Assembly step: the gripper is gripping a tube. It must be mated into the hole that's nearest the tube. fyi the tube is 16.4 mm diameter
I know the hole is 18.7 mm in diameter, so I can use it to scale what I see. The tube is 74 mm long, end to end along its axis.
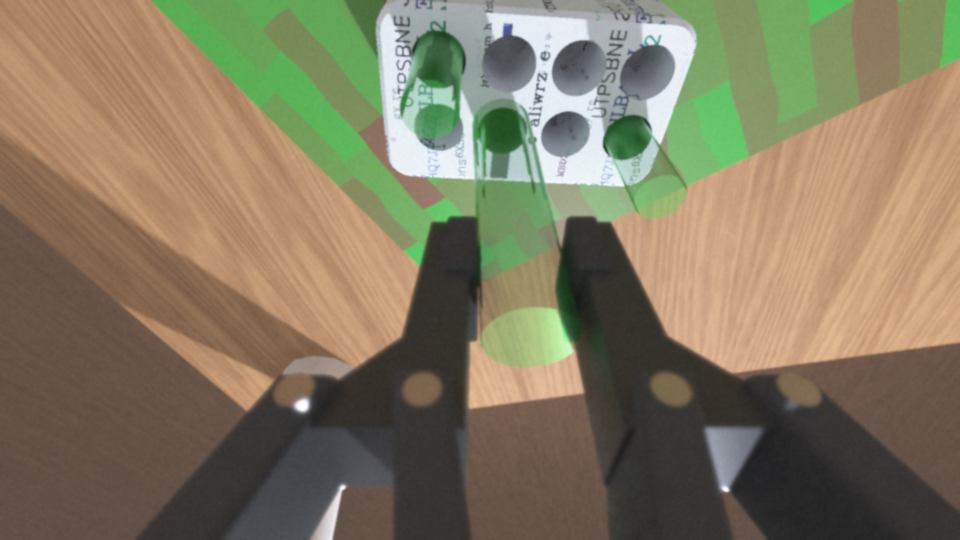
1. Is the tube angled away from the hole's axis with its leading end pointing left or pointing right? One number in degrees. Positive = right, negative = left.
-1

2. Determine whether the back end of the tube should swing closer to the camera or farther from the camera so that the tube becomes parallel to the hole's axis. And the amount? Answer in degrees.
2° closer

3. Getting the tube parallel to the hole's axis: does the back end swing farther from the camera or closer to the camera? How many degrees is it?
2° closer

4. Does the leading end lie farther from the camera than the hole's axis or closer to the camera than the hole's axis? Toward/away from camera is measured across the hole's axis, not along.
farther

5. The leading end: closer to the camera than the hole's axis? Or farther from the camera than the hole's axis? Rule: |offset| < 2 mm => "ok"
farther

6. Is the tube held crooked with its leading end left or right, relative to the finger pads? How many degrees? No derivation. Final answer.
2° left

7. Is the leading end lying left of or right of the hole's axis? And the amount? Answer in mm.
5.0 mm left

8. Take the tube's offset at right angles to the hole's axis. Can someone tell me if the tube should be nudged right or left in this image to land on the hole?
It should be nudged right.
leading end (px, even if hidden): [501, 125]
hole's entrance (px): [509, 65]
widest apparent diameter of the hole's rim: 58 px
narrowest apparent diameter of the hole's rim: 54 px
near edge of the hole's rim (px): [505, 35]
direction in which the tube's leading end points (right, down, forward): [-0.03, -0.70, 0.71]
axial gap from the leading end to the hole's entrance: 39.3 mm
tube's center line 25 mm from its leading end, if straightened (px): [506, 171]
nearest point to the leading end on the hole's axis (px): [517, 113]
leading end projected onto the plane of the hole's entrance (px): [495, 75]
